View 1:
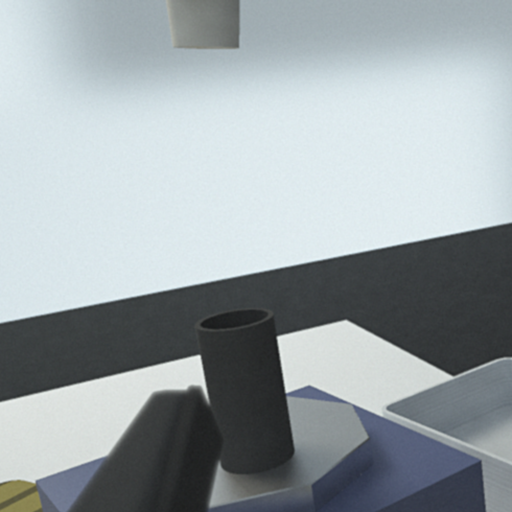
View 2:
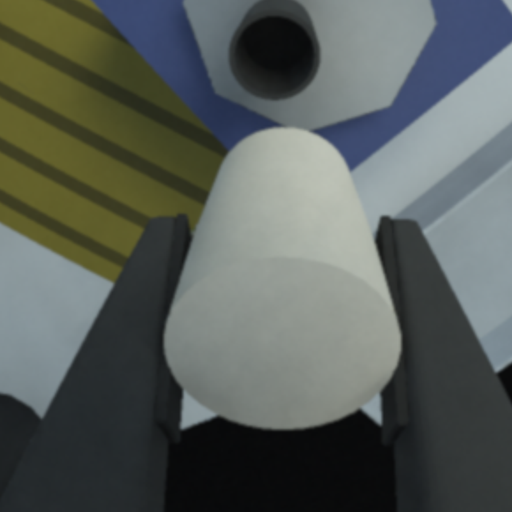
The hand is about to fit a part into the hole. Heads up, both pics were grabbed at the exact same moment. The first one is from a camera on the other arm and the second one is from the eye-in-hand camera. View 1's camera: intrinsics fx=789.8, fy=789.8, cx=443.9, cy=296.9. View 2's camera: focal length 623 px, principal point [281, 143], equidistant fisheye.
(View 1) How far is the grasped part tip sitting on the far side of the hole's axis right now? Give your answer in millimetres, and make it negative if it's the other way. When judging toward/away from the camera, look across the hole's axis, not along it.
2
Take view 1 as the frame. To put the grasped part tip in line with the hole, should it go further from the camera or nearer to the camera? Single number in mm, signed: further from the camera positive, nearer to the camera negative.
-2
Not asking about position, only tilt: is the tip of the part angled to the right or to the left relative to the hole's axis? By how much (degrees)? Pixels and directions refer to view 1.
5.5° left
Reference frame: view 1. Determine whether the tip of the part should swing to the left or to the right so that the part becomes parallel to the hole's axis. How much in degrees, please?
5.5° right
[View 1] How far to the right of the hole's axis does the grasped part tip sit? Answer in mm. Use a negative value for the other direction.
5
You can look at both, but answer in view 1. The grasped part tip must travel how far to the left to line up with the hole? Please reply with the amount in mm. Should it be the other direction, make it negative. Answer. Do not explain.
5
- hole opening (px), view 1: [234, 319]
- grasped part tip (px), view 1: [206, 47]
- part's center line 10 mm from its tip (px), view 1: [204, 13]
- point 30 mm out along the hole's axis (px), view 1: [219, 231]
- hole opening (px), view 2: [274, 55]
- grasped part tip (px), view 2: [284, 189]
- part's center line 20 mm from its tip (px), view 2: [283, 267]
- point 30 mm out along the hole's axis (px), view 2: [271, 77]
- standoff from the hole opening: 88 mm
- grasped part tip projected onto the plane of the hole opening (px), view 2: [285, 71]
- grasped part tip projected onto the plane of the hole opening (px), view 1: [250, 315]
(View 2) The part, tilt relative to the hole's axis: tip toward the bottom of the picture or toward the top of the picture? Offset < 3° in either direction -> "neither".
up
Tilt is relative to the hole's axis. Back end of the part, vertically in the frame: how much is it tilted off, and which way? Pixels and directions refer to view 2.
5.8°, down
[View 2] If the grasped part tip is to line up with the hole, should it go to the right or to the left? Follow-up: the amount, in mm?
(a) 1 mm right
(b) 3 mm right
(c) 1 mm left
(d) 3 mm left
d
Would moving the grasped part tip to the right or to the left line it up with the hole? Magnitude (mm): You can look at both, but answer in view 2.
3 mm left
